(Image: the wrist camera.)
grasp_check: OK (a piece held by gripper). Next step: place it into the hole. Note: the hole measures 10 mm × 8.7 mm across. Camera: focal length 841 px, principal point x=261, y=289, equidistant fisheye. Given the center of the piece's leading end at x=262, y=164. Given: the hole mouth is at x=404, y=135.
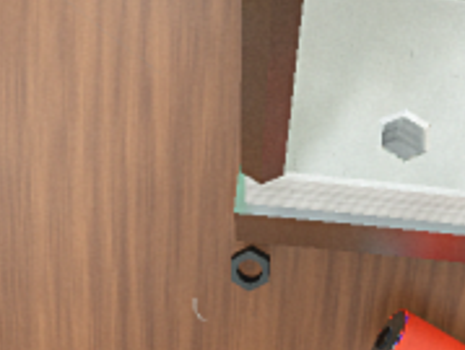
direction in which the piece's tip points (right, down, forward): [-0.03, 0.34, 0.94]
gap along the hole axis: 7 mm
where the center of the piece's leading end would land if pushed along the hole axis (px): x=262, y=181

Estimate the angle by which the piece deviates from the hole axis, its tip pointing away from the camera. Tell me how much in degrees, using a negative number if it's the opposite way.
-2

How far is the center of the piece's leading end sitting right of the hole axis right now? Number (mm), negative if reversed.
-26

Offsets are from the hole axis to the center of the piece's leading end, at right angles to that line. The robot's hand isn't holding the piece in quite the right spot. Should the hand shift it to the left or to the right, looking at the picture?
It should shift it to the right.

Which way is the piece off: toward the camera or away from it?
Toward the camera, 16 mm.

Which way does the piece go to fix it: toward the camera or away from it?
Away from the camera, 16 mm.
